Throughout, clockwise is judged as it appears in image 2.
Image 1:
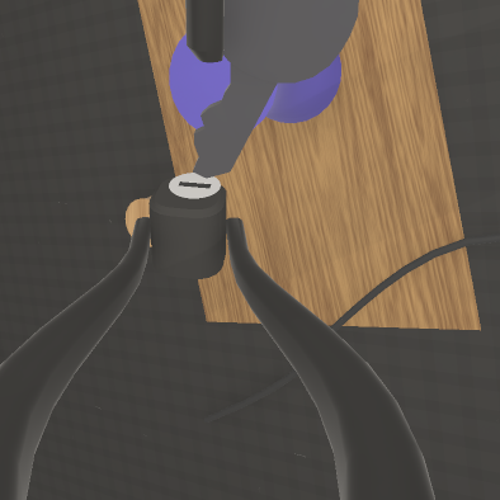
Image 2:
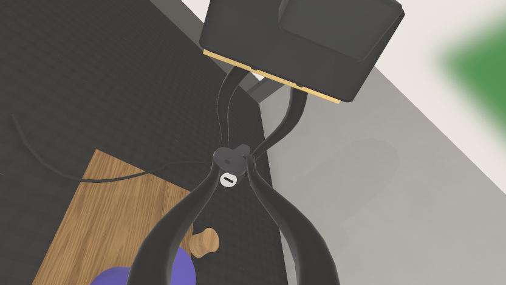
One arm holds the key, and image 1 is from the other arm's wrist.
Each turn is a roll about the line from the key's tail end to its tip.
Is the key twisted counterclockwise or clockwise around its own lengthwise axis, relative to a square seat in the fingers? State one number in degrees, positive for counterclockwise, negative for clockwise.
-31.1
